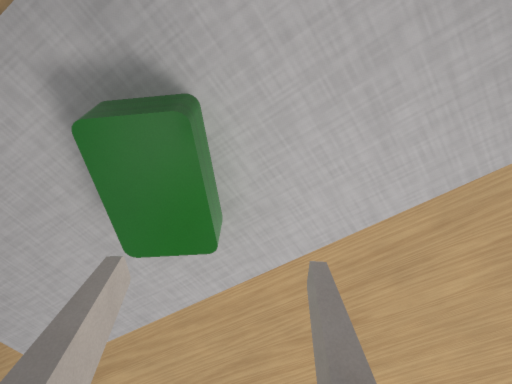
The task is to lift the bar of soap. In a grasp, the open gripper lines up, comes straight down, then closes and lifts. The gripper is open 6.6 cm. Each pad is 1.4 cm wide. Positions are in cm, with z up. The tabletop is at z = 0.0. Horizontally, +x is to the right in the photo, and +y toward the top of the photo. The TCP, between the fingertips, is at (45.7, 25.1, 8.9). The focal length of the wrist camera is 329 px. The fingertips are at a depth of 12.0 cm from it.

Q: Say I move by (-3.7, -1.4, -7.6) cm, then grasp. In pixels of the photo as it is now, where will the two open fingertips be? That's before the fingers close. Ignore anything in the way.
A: (116, 185) and (228, 188)

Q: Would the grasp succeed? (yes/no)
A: no
